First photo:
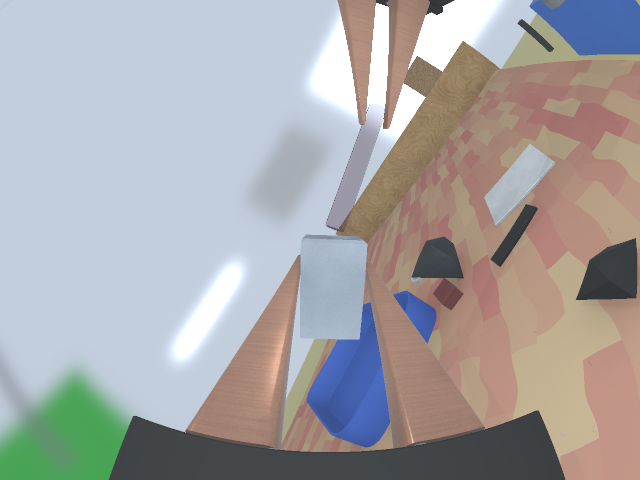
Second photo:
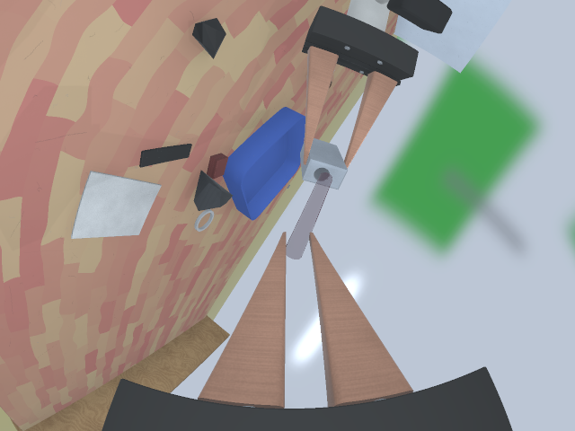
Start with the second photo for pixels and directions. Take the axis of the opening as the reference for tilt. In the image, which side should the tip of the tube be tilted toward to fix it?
Left
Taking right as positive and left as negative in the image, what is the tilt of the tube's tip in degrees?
21°
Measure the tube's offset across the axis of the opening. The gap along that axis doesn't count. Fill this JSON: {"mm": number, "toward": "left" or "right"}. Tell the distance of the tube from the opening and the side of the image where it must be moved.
{"mm": 4, "toward": "left"}
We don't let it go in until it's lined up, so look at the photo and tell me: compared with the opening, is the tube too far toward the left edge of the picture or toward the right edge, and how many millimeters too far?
Toward the right edge, 4 mm
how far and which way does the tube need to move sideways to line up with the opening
4 mm left
